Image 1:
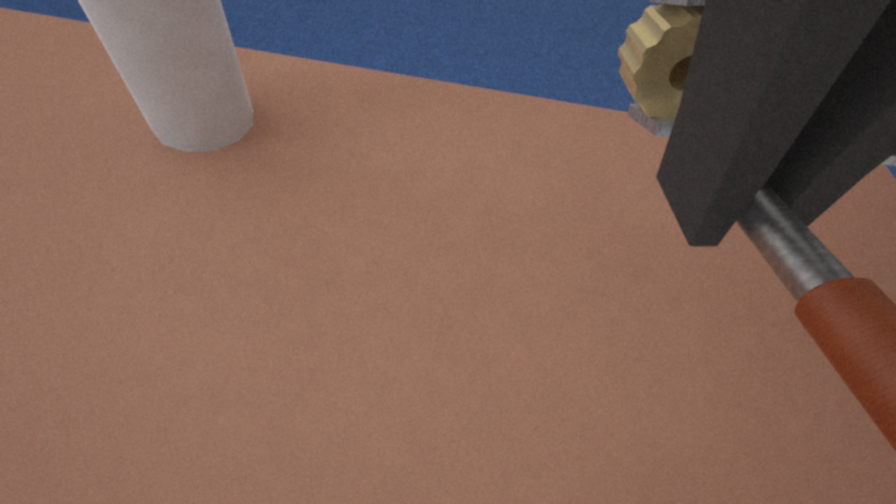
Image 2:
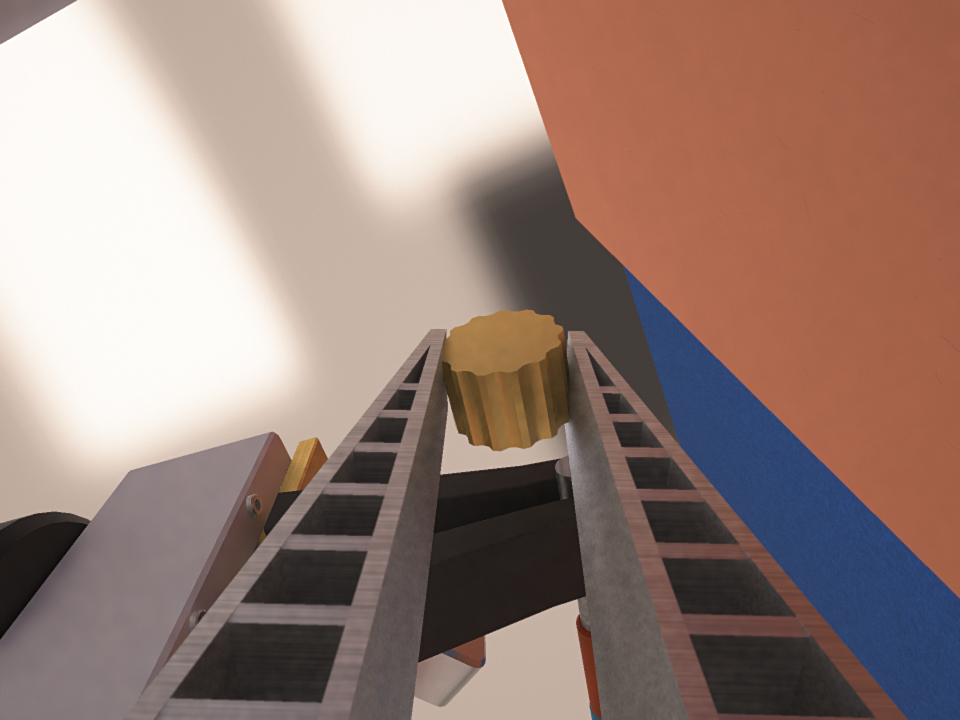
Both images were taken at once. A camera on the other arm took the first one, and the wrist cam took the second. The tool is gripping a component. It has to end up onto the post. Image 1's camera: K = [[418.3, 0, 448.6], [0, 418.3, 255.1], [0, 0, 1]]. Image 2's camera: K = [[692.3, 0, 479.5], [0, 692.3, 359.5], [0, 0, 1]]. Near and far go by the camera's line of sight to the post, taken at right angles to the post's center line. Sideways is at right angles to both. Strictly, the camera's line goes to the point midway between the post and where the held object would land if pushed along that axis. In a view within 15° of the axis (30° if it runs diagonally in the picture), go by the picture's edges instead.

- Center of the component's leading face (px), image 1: (687, 73)
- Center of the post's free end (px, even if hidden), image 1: (701, 143)
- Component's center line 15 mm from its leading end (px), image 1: (667, 48)
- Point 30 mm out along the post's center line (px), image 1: (650, 83)
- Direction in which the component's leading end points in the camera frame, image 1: [-0.08, 0.70, -0.71]
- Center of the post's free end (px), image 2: (573, 465)
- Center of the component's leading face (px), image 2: (514, 412)
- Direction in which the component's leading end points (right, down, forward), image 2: [0.18, 0.84, 0.51]
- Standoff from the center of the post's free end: 13 mm
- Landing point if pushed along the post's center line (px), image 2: (525, 469)
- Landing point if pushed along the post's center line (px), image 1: (715, 99)

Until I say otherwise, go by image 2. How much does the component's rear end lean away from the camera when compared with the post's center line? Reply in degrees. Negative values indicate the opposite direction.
-4

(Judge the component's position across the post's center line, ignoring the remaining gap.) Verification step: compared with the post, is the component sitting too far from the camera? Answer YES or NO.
YES

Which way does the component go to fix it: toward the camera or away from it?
Toward the camera, 1 mm.

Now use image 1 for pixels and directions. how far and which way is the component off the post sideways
7 mm right

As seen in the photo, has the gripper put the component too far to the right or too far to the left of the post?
It has put it too far to the right.
